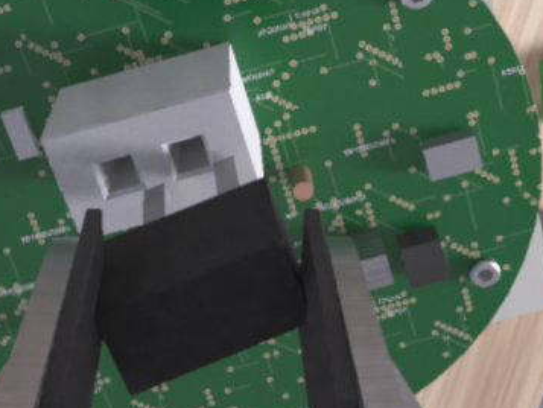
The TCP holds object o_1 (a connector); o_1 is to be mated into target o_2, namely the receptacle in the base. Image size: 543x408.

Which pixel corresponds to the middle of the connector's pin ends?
[192, 181]
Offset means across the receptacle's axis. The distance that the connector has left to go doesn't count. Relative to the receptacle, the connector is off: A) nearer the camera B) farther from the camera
B
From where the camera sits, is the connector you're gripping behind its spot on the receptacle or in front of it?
Behind
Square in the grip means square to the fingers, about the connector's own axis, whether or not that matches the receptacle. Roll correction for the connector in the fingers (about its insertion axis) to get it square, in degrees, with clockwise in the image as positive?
22°
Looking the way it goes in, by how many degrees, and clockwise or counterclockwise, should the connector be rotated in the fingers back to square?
It should be rotated 22° clockwise back to square.
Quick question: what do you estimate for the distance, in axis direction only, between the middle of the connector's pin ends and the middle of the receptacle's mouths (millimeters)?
1.3
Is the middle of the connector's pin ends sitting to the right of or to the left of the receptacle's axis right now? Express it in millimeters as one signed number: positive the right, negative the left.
+6.5
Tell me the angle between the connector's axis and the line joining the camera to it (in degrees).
33
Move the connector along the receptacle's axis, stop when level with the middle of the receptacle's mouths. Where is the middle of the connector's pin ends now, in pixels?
[192, 176]
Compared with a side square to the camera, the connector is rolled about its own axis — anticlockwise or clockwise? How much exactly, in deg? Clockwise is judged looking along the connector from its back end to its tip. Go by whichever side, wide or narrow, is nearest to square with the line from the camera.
16 degrees anticlockwise
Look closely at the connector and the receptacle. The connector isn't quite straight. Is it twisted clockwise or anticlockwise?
anticlockwise
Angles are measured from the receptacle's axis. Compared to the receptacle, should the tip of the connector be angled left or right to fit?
Right.
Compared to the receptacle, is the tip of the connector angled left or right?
Left.
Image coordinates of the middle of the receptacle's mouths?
[153, 167]
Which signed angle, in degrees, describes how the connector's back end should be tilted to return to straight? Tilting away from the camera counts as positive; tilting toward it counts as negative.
+3°
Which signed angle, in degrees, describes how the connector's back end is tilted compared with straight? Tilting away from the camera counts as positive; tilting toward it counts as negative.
-3°
